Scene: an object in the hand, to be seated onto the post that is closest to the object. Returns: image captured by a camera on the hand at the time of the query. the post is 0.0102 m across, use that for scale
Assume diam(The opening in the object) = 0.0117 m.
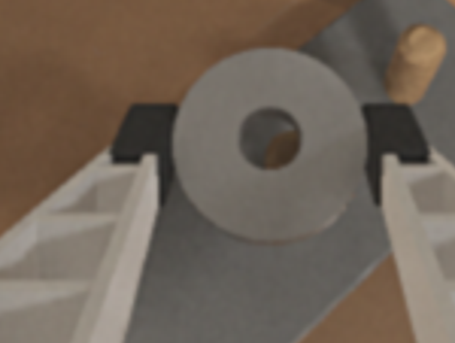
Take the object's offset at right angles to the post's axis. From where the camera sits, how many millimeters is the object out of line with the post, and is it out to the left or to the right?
4.2 mm, to the left
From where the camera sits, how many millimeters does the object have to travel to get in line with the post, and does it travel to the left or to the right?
4.2 mm, to the right
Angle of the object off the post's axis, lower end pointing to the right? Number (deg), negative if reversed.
0.0
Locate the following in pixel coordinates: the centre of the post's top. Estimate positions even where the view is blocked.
(291, 152)
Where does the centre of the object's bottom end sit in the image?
(269, 147)
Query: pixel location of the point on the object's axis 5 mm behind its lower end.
(269, 139)
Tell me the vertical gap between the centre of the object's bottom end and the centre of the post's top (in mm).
6.7 mm
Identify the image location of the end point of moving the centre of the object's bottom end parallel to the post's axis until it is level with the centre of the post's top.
(269, 157)
